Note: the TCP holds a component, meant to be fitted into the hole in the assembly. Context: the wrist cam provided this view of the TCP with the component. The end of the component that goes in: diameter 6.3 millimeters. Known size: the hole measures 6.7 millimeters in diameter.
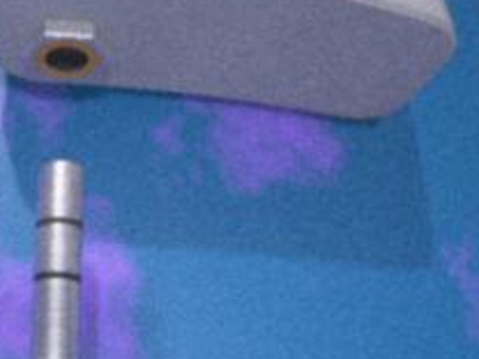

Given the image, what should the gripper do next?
It's lined up and straight, so guide it straight in.
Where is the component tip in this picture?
(62, 166)
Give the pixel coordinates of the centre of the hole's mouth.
(66, 59)
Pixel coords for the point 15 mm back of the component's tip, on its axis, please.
(57, 267)
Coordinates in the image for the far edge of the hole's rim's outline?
(65, 72)
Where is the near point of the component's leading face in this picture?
(62, 159)
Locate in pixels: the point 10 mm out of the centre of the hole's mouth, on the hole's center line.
(64, 113)
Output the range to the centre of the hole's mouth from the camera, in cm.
9.8 cm
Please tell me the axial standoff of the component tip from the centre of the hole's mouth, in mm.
18.8 mm
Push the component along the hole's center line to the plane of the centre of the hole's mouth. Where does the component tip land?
(66, 60)
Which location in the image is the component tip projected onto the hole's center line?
(62, 166)
